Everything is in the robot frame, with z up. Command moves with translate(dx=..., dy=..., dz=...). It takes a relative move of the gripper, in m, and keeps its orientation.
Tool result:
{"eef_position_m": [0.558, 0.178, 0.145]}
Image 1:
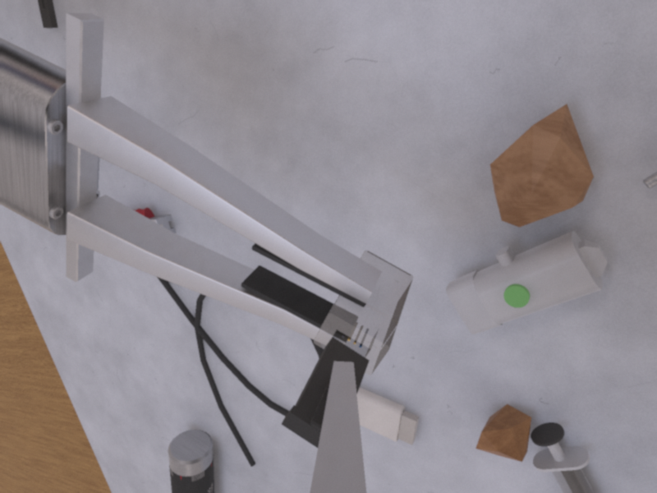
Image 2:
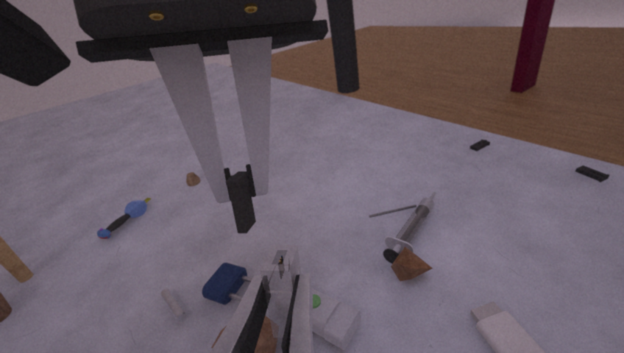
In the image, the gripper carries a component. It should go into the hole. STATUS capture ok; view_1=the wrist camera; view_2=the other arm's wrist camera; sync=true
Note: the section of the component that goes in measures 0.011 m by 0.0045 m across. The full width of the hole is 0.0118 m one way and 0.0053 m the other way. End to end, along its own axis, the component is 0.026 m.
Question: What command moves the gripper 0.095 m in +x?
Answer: translate(dx=0.095, dy=0.000, dz=0.000)
